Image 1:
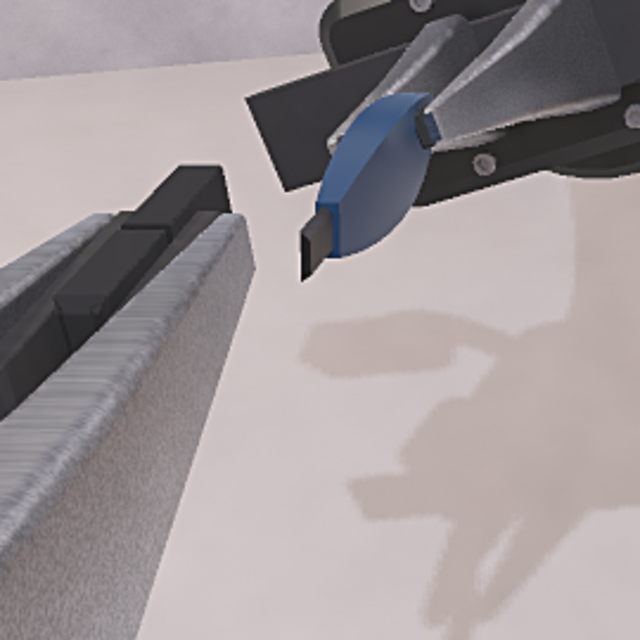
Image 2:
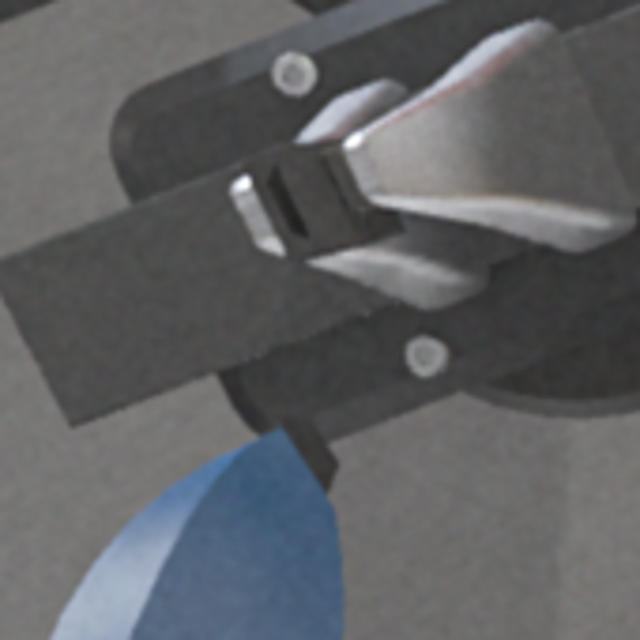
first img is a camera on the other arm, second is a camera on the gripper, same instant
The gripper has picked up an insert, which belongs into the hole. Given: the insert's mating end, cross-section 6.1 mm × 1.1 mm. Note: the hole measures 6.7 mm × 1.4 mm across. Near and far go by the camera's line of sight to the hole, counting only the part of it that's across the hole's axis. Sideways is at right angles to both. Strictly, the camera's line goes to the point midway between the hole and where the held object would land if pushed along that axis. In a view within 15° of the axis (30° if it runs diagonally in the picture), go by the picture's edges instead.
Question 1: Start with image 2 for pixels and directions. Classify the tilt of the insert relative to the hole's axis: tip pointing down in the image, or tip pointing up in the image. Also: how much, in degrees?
Up, 11 deg
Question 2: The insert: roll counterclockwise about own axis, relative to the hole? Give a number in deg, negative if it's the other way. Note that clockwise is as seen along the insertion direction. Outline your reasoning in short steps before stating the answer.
Across its tip, its midline runs from [290, 399] to [332, 464]
Matched to the hole, that would run from [292, 398] to [330, 465]
So it's rolled about 4° counterclockwise
So: 4
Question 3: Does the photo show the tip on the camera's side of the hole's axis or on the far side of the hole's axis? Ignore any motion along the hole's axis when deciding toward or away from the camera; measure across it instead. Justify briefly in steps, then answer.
Image 2: tip at [311, 432], hole at [286, 205]
Image 1: tip at [305, 257], hole at [211, 210]
Let g be the gap along the axis, d the offset away from image 2's camera, and s the offset downward in image 2
s ≈ 17.2 mm
In image 2 it looks 2.4 mm out along the axis: 0.31 g + 0.94 d - 0.13 s = 2.4
In image 1 it looks 1.9 mm out along the axis: 0.57 g + 0.6 d - 0.56 s = 1.9
Solving: g = 23.0 mm, d = -2.7 mm
So: Camera's side
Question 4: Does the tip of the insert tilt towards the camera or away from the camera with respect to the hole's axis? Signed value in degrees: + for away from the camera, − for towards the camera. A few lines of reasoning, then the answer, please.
Tip at [311, 432]
30 mm back along its center line: [248, 573]
If it were straight, that would be at [161, 506]
The difference has a component of 48.2 px towards the camera
At about 15.6 px/mm, that's 48.2 / 15.6 = 3.1 mm
Its back end leans asin(3.1 / 30) = 6° that way, so its tip points away from the camera
So: 6
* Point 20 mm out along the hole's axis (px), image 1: [285, 123]
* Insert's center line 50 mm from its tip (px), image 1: [391, 155]
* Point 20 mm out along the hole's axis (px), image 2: [199, 219]
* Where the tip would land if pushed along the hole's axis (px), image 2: [395, 391]
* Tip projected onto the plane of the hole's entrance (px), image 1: [229, 372]
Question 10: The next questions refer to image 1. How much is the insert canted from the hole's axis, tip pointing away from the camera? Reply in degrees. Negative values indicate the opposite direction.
-12
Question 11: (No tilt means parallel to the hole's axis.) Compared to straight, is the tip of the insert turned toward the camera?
Yes
